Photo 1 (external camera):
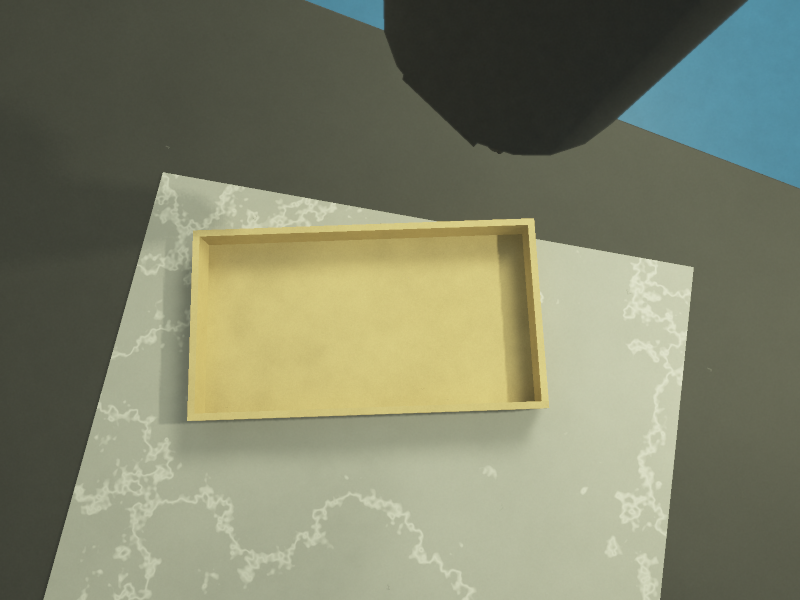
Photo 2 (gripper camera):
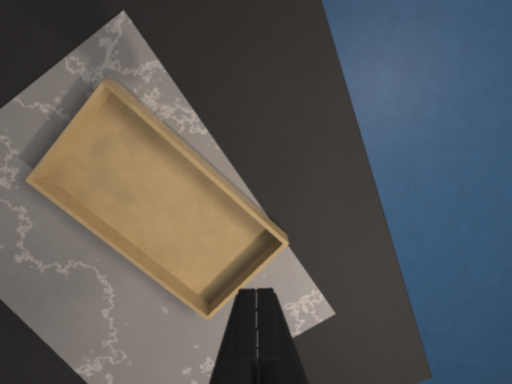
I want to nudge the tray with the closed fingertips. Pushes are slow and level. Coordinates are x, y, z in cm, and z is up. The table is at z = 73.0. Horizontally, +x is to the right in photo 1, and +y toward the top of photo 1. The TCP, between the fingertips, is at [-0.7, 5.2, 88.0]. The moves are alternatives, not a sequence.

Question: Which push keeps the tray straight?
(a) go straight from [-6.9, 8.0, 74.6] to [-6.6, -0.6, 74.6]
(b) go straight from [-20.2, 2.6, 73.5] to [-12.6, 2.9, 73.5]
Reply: (a)

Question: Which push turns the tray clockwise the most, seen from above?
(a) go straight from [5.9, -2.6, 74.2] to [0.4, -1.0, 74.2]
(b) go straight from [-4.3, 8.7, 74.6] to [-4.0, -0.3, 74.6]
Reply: (b)

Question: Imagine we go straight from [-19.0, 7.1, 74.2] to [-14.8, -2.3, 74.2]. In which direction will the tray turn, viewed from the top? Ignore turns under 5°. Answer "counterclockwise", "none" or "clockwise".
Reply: counterclockwise

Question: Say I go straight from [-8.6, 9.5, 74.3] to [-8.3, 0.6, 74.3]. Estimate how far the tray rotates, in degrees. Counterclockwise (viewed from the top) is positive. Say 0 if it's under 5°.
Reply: 15

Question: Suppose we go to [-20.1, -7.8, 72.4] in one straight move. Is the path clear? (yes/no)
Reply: no

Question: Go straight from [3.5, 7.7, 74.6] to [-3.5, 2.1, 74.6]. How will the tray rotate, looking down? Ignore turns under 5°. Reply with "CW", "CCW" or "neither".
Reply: CW

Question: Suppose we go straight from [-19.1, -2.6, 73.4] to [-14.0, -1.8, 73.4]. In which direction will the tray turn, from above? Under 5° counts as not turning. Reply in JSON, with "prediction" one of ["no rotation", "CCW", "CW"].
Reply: {"prediction": "no rotation"}

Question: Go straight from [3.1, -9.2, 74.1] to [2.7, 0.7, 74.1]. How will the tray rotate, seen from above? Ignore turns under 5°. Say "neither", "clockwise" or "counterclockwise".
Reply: counterclockwise

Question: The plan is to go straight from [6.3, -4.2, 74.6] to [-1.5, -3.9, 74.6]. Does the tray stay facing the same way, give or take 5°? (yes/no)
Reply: no

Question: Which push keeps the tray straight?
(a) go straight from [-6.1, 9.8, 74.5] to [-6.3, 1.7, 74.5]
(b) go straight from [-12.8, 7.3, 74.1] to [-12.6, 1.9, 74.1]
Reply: (a)
